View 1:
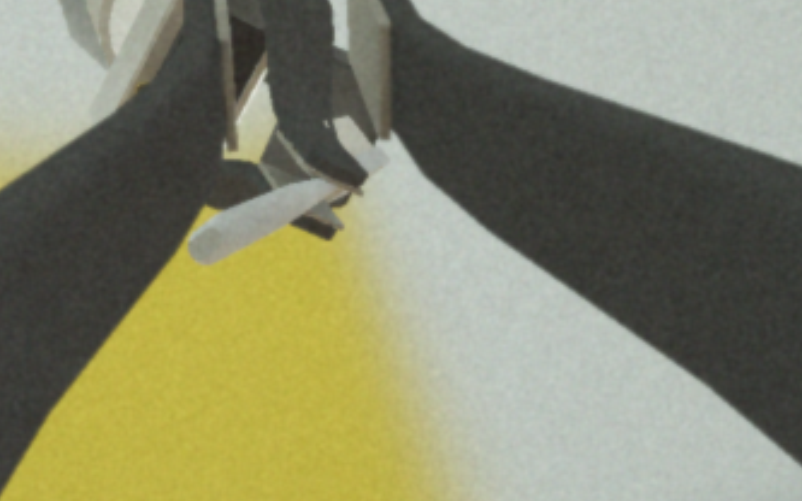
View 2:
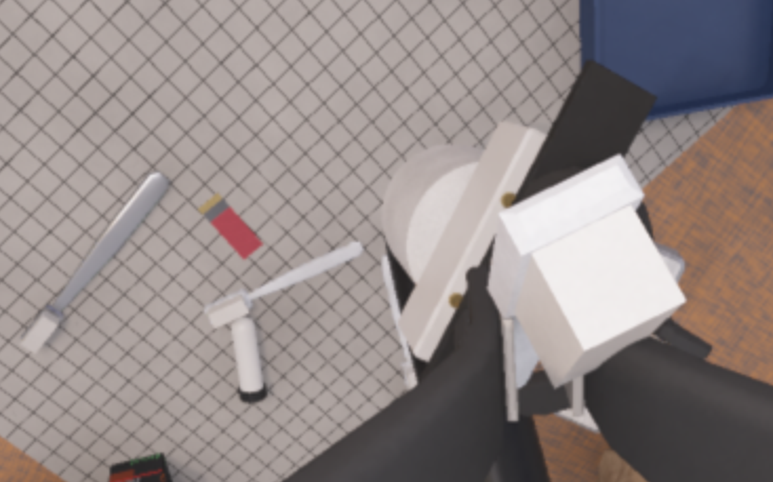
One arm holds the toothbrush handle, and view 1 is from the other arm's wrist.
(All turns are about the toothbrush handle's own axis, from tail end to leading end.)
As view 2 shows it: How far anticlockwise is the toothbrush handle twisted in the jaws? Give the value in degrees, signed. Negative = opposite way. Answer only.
22

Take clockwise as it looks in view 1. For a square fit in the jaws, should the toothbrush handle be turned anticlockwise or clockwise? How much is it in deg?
anticlockwise, 22°

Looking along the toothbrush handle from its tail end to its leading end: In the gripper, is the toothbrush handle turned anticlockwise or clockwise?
anticlockwise

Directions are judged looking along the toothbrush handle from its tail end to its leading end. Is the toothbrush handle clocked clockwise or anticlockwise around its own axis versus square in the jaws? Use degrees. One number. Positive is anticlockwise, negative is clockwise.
22
